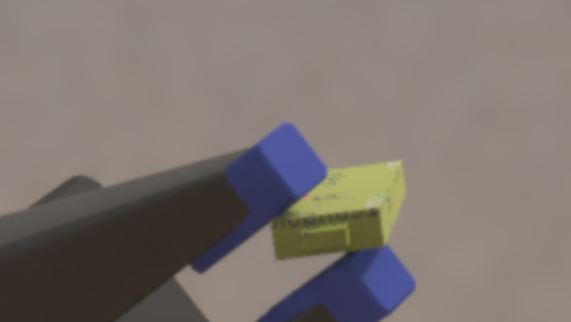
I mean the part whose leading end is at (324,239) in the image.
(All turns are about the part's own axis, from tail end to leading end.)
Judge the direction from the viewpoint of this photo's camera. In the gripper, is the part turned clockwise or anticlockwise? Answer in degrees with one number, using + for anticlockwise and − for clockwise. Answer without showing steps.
-30
